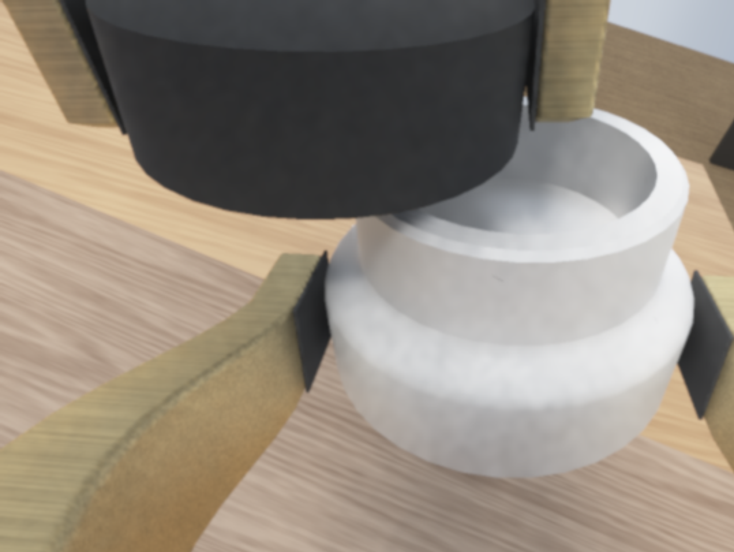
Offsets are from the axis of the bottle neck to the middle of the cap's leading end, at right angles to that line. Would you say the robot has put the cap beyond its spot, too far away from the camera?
Yes
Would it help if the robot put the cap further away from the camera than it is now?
No
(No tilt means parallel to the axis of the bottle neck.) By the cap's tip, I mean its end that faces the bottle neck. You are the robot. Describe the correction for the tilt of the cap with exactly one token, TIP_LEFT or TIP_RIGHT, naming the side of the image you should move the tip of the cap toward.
TIP_RIGHT
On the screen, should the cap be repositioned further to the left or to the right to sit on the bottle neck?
It should be repositioned further to the right.
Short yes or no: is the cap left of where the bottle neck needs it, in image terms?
Yes
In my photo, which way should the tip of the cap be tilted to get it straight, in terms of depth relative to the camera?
Away from the camera
